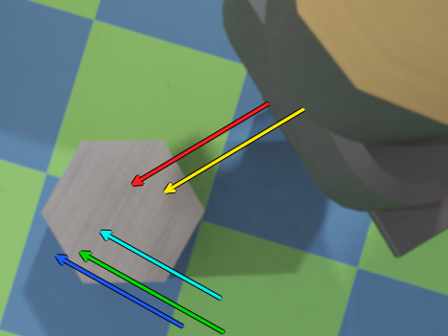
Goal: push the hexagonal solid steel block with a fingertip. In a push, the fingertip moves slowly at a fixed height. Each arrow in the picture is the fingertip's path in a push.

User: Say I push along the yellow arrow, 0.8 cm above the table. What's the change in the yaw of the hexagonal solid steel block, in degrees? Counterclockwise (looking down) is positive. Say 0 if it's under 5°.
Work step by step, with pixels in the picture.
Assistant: The push goes from (303, 109) to (165, 191).
In the picture, it goes mostly left.
The center of mass is at (125, 212).
The push's line passes through the center of mass.
Pushing left, through the center of mass, slides it with almost no turn.
Answer: 0
